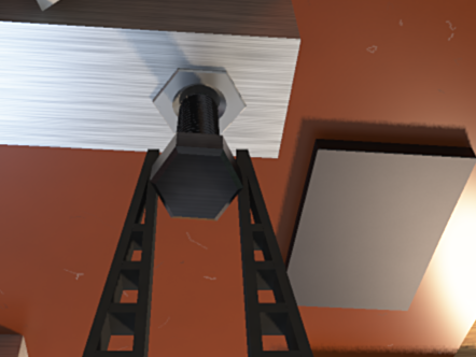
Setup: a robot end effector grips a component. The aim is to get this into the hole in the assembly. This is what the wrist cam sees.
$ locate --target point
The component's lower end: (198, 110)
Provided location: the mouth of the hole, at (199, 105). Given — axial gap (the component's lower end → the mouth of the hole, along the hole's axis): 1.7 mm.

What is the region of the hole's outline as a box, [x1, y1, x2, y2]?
[178, 88, 220, 121]
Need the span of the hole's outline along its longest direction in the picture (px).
42 px
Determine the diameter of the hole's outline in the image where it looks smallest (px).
33 px
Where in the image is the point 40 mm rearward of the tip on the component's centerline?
(196, 173)
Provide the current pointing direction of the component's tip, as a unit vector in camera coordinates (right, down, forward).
[0.01, -0.36, 0.93]
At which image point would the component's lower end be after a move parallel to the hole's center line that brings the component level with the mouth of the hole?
(198, 107)
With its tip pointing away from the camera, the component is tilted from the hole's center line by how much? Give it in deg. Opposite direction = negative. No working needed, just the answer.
16
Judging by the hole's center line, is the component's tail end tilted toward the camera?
Yes
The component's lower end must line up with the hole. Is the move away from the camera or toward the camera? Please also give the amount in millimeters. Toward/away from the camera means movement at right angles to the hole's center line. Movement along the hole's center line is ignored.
Toward, 0.8 mm
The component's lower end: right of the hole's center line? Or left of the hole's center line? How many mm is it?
Left, 0.3 mm
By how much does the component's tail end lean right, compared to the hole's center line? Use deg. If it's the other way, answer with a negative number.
-1
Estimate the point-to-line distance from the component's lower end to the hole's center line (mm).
0.9 mm
